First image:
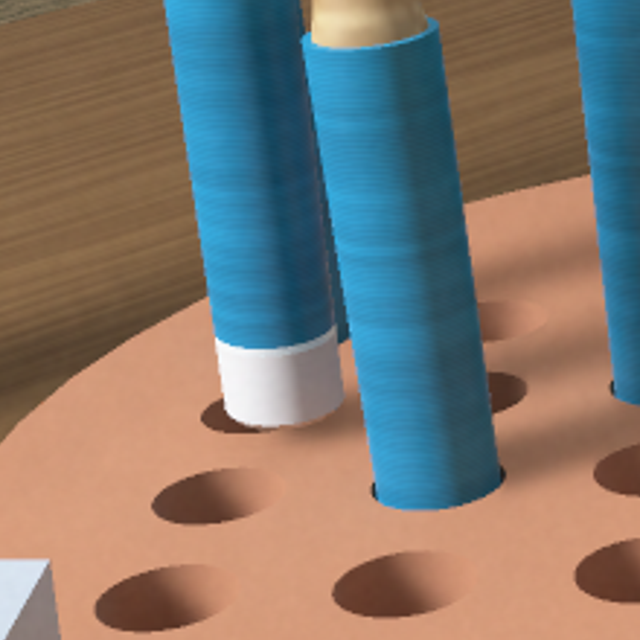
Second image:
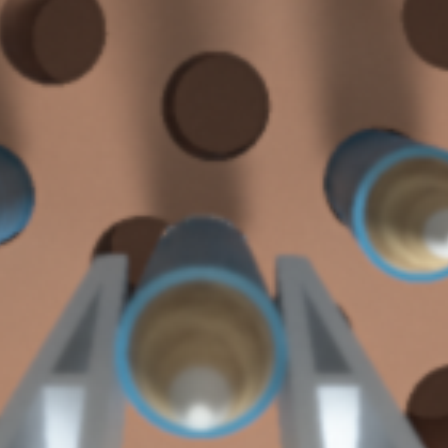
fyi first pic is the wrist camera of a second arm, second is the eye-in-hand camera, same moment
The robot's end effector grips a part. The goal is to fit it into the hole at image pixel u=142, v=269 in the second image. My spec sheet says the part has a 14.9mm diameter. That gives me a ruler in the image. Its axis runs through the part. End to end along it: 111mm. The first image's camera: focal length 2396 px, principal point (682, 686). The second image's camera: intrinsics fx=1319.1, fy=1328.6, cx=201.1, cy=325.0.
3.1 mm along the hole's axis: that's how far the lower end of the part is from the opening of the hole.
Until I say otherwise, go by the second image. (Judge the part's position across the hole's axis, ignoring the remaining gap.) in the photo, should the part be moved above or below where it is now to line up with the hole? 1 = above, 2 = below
2

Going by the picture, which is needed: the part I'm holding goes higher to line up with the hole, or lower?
lower

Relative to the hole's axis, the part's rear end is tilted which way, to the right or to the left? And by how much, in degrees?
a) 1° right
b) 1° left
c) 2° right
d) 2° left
c

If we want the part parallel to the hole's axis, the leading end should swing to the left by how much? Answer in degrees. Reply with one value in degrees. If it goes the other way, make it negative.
-2

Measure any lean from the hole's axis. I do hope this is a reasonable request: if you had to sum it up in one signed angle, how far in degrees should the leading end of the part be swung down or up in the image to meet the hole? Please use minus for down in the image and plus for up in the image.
+2°
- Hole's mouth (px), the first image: (263, 408)
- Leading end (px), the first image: (286, 408)
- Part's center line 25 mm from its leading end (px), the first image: (260, 218)
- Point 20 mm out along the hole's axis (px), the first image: (235, 261)
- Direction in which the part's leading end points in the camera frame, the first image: [0.04, 0.86, 0.51]
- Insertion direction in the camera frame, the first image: [0.09, 0.87, 0.49]
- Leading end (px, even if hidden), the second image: (203, 263)
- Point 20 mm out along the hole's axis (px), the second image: (130, 288)
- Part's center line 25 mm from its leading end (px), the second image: (202, 280)
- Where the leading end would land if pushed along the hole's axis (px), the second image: (203, 260)
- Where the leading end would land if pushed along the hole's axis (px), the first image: (290, 430)
